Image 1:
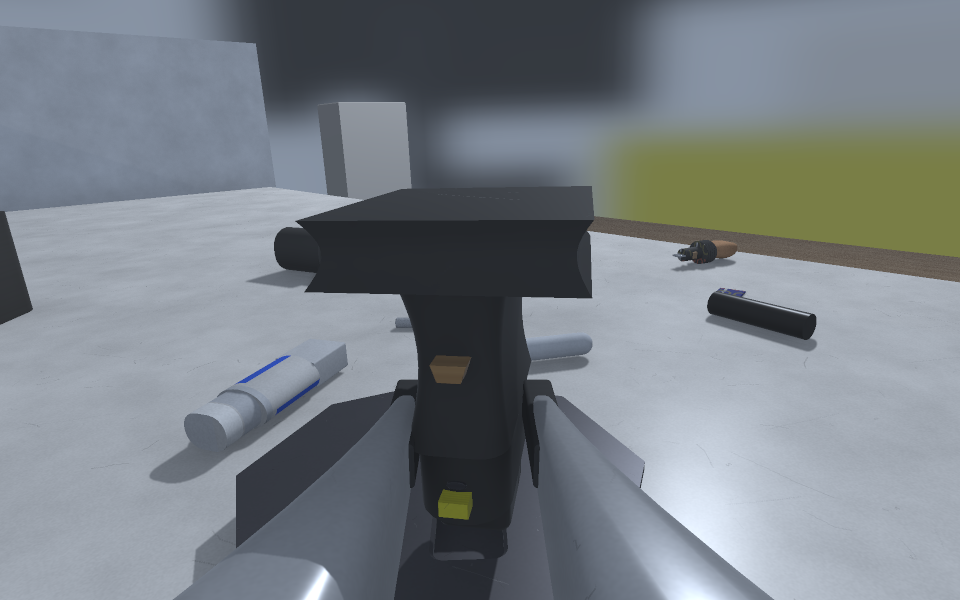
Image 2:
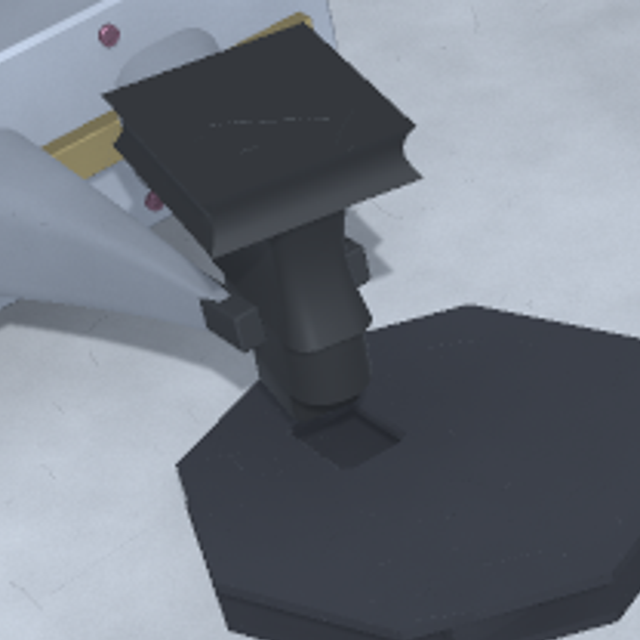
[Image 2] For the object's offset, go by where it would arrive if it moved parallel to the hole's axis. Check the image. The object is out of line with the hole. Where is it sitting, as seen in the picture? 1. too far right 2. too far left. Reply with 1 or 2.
2
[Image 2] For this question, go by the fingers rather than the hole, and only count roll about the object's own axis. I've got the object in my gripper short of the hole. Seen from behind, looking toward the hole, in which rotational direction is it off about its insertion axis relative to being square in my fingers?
Clockwise
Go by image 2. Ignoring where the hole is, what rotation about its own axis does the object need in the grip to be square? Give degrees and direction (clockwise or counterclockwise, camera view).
11.1° counterclockwise
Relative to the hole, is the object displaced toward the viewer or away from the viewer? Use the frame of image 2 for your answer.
Away from the viewer
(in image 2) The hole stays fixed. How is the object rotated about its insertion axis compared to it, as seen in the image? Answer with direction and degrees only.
clockwise 11.1 degrees
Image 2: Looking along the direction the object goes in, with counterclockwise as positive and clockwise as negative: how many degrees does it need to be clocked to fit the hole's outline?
11.1°
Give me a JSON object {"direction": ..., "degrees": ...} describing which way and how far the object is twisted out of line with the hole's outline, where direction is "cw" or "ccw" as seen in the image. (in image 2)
{"direction": "cw", "degrees": 11.1}
